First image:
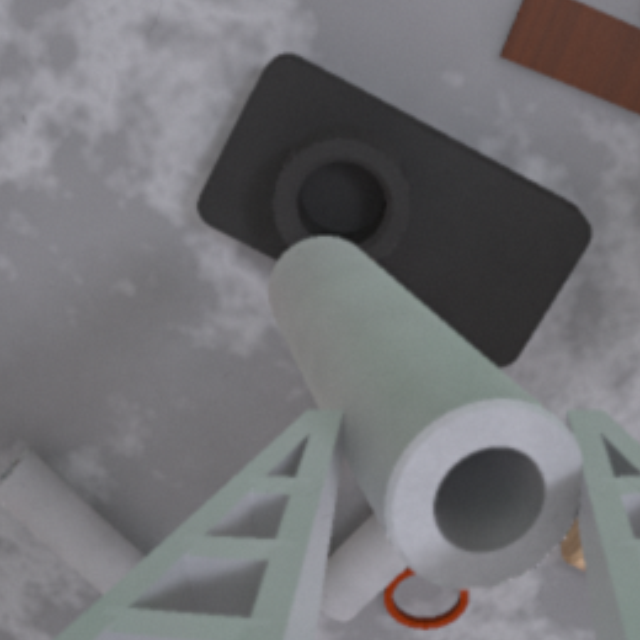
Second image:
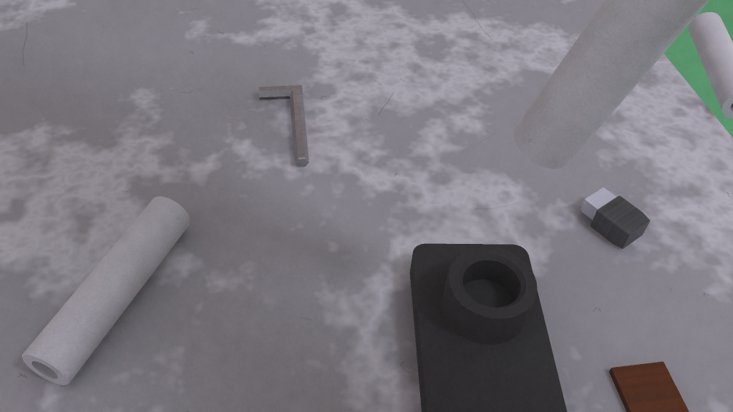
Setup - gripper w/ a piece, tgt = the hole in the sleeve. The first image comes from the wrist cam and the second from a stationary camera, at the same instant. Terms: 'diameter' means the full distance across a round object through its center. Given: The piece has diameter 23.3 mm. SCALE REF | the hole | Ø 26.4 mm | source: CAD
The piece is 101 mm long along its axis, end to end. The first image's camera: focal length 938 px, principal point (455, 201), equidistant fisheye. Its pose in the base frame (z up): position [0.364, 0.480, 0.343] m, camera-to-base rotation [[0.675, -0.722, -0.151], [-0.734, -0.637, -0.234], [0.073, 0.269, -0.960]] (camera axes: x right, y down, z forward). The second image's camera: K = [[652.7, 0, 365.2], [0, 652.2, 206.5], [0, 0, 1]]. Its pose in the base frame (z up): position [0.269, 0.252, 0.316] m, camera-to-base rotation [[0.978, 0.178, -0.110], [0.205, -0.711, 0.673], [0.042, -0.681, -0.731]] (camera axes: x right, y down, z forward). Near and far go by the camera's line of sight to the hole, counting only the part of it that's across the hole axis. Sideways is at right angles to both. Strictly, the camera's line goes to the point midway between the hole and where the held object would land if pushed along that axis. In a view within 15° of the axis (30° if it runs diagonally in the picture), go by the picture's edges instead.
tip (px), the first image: (323, 291)
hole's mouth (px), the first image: (341, 206)
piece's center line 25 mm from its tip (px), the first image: (347, 322)
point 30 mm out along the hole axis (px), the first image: (336, 238)
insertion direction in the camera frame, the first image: [-0.07, -0.27, 0.96]
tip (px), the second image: (543, 142)
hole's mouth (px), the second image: (492, 280)
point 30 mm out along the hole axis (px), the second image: (505, 237)
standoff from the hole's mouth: 80.8 mm
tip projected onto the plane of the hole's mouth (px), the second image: (500, 276)
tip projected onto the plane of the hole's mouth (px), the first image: (340, 190)

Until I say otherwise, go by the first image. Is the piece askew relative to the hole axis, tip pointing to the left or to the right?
left

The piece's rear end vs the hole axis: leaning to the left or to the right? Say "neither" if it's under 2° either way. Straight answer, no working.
right

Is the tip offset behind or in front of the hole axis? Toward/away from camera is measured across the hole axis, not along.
in front

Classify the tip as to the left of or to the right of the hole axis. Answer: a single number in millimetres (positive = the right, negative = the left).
-1.0

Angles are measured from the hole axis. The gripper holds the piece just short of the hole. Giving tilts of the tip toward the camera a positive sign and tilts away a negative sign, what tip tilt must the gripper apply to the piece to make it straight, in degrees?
+10°

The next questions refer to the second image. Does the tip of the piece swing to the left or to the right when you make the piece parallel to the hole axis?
right

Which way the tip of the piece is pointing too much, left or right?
It points too much to the left.
